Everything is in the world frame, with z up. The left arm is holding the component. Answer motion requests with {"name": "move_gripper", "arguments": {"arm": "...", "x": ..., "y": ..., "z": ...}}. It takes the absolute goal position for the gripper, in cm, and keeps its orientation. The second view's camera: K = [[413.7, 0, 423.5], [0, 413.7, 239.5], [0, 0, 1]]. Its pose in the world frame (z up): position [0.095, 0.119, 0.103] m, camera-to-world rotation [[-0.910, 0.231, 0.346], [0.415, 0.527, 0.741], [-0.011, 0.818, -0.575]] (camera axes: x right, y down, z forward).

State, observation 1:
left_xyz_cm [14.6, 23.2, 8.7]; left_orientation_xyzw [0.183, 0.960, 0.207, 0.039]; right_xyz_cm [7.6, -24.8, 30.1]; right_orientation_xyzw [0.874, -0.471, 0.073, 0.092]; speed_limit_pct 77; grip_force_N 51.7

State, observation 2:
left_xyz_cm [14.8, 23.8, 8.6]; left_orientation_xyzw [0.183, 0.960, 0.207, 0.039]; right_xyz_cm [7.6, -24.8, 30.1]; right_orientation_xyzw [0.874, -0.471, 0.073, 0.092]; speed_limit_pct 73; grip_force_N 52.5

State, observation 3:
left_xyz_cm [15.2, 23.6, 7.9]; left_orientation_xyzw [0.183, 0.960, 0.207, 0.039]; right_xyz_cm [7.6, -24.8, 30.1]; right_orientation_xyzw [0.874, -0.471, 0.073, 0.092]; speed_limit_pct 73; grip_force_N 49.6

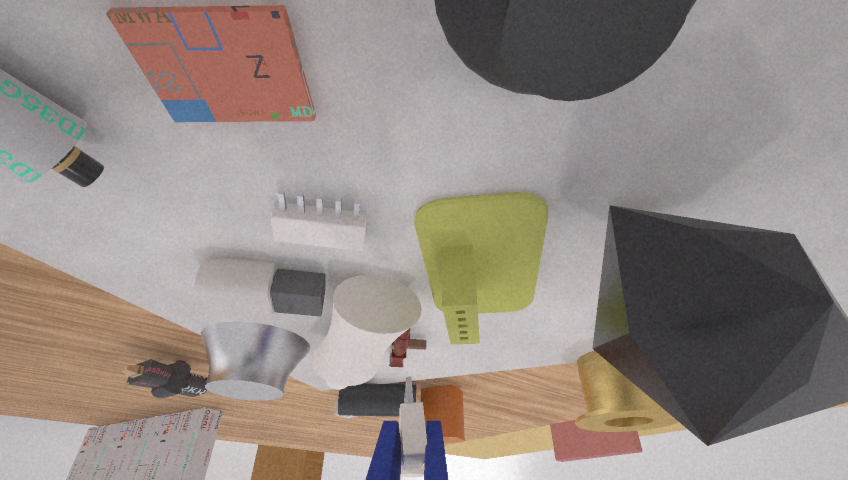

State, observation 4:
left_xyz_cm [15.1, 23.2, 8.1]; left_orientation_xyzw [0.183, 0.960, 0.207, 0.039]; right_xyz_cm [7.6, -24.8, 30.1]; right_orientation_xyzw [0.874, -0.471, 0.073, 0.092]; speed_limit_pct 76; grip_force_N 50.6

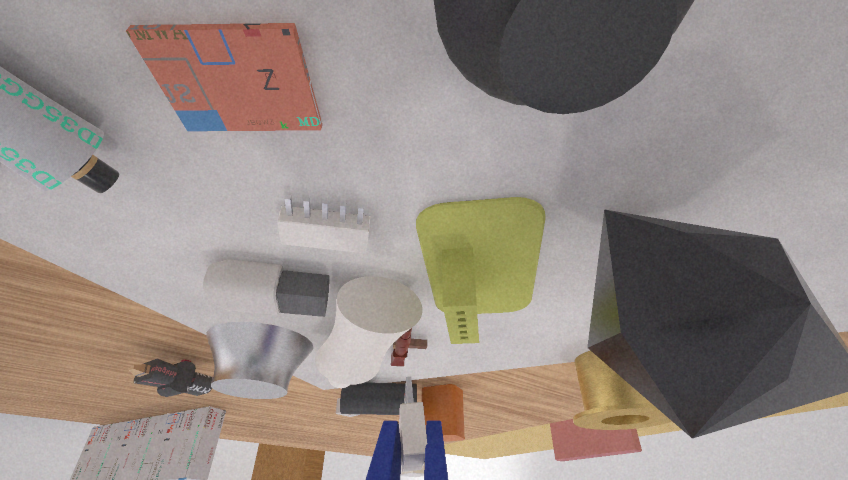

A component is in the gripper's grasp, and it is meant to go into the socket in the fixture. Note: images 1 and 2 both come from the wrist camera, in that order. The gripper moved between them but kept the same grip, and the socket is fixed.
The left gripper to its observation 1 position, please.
{"name": "move_gripper", "arguments": {"arm": "left", "x": 14.6, "y": 23.2, "z": 8.7}}
